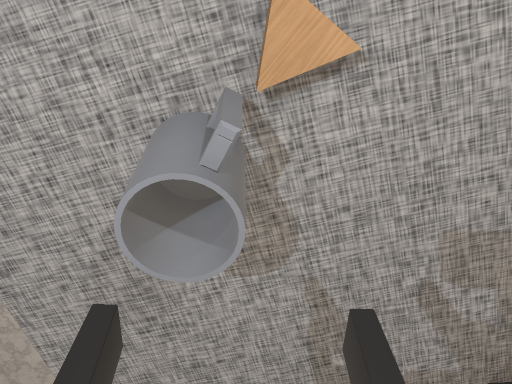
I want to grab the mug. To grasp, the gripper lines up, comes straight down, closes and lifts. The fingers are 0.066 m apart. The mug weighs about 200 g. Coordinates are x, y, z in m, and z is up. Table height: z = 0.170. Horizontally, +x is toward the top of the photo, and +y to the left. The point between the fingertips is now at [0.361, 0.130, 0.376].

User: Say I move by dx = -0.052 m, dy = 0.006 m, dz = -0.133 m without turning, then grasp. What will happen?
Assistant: It's held firmly, and lifts cleanly.

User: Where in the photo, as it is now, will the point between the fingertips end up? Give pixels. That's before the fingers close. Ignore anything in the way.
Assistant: [230, 227]
